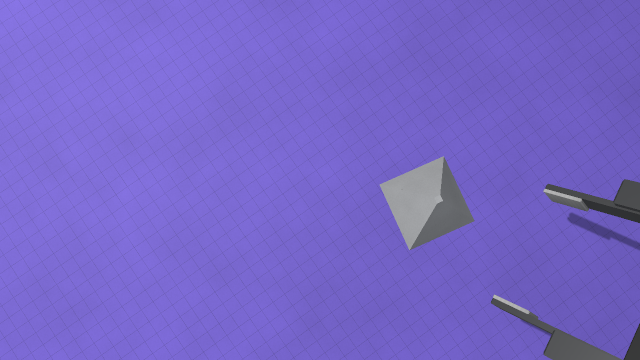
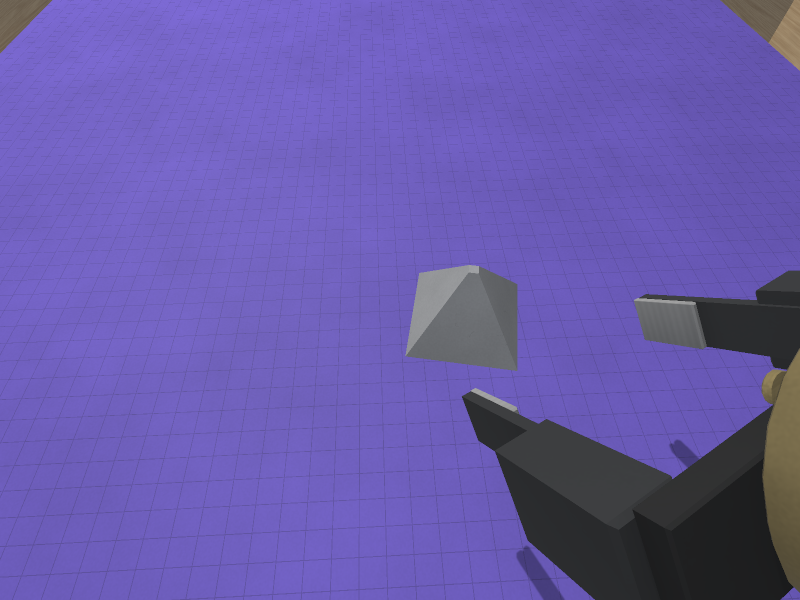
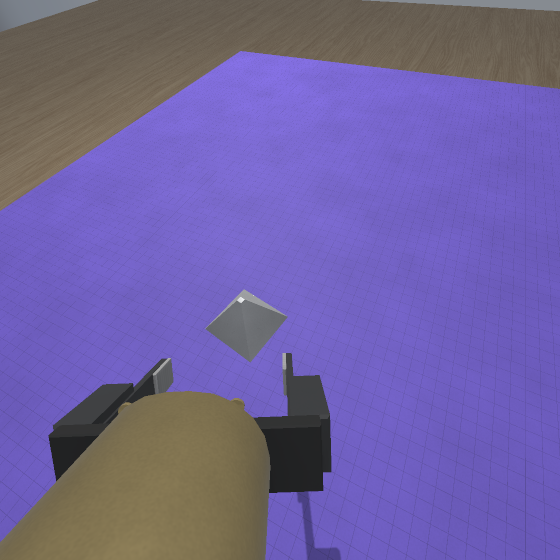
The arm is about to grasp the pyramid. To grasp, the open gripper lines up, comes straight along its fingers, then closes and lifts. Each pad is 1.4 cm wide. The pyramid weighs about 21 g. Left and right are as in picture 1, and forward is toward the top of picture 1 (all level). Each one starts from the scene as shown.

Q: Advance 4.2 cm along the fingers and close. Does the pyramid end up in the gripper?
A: No

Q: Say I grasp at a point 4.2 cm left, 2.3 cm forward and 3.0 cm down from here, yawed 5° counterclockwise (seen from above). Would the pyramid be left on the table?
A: Yes.

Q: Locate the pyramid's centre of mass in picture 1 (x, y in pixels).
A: (429, 201)

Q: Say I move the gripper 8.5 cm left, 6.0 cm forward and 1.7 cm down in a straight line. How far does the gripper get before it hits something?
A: All the way
